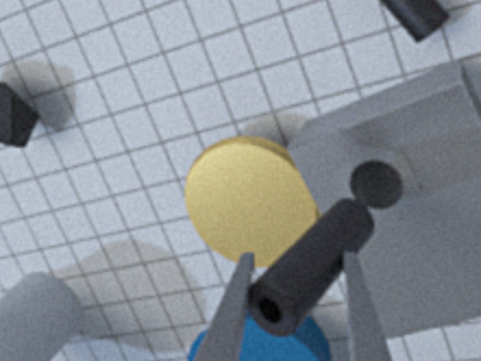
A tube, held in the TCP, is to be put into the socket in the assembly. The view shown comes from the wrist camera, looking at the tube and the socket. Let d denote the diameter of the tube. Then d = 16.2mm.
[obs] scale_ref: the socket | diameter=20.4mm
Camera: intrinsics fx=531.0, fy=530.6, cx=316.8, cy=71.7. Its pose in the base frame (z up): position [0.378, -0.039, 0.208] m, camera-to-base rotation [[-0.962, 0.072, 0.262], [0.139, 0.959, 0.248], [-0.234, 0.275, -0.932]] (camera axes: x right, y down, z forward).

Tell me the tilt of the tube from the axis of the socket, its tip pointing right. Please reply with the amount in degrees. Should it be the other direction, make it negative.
16
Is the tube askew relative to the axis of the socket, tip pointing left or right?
right
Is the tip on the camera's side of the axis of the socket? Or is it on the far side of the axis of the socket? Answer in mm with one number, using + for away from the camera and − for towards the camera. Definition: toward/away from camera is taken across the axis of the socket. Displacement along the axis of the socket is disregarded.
2.5
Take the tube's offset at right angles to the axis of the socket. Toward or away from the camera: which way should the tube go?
Toward the camera
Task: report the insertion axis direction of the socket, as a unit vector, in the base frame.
[0.00, 0.00, -1.00]
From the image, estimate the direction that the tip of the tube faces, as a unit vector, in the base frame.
[-0.27, 0.04, -0.96]
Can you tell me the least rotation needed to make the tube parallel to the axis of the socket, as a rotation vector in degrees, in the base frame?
[-2, -16, 0]
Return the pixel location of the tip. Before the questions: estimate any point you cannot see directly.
(352,220)
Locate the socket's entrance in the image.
(376,185)
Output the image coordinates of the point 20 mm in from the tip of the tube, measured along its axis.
(323,252)
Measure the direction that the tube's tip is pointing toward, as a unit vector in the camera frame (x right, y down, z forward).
[0.49, -0.25, 0.83]
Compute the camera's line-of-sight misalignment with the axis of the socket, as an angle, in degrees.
29
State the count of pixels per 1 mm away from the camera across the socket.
2.4
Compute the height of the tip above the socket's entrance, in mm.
23.1
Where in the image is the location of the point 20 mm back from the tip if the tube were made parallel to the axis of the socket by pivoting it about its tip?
(340,256)
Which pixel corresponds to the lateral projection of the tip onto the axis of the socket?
(367,218)
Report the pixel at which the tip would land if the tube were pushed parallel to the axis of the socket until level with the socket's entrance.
(363,187)
